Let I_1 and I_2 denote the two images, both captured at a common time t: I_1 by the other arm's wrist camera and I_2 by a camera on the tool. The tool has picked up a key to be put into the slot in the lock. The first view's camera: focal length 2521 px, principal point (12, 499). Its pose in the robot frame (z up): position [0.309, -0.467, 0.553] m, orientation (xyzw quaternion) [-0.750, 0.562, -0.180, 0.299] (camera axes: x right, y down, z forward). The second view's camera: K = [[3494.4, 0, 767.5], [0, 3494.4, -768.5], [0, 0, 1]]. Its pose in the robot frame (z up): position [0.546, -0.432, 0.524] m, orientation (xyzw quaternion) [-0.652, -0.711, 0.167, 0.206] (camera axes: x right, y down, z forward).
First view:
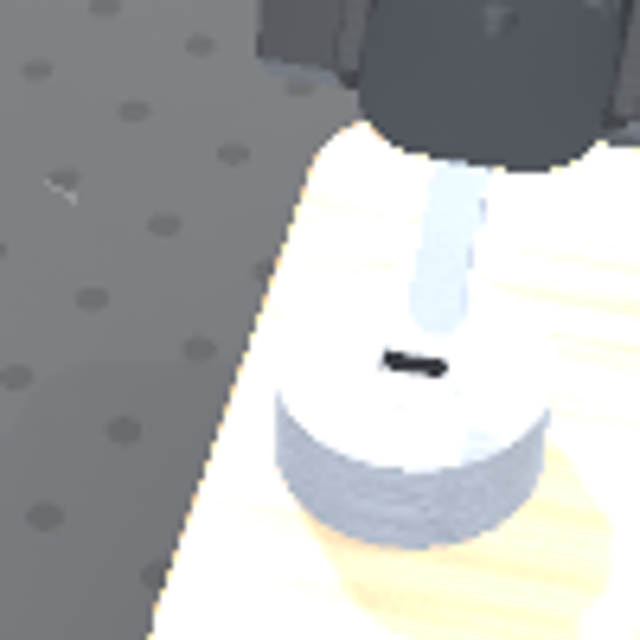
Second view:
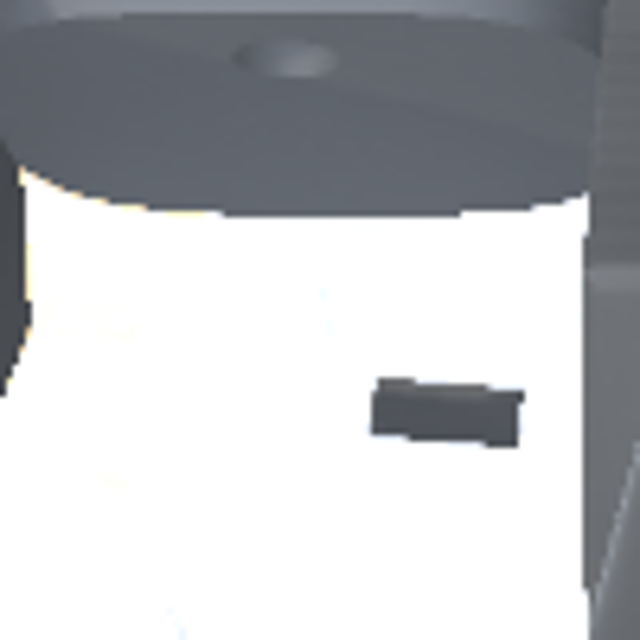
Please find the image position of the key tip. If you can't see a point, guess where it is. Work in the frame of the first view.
(436, 326)

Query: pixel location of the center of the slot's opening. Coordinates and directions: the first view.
(413, 364)

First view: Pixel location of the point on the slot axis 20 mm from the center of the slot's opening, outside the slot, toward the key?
(423, 236)

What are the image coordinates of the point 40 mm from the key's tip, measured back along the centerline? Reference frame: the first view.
(489, 54)

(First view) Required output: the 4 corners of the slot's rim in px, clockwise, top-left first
(384, 349), (449, 361), (444, 379), (378, 367)

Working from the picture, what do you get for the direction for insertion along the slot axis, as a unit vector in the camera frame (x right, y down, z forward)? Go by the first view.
[0.07, 0.65, 0.76]

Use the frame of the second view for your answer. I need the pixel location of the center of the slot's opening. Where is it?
(446, 412)

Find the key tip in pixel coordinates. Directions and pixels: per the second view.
(400, 343)

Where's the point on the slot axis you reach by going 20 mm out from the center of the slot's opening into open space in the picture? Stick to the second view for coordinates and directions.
(444, 316)

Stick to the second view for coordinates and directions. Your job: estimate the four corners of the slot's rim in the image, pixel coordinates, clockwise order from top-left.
(374, 375), (524, 388), (518, 449), (367, 436)

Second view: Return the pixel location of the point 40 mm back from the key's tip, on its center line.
(307, 66)

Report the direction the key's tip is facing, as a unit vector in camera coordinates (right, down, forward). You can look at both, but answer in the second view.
[0.00, 0.54, 0.84]

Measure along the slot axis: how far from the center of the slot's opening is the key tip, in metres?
0.0081 m

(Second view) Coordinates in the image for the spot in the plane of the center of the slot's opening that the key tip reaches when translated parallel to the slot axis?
(402, 381)

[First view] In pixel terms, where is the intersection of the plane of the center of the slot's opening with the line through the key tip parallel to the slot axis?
(431, 376)

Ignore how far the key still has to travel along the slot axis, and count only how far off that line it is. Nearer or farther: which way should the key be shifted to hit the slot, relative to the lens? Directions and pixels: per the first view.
Farther

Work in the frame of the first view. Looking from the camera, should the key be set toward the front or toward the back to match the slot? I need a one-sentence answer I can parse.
It should be set toward the back.

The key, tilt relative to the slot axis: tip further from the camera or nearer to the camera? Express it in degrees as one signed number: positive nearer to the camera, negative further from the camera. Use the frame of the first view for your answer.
-2.2

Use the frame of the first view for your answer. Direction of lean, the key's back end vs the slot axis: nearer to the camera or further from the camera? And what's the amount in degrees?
nearer, 2.2°

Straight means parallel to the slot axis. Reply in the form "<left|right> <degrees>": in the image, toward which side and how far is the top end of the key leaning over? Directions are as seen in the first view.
right 4.2

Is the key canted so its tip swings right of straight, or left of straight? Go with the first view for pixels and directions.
Left

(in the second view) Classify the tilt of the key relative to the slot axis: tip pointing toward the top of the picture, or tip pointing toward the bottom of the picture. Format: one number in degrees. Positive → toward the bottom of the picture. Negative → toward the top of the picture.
1.8
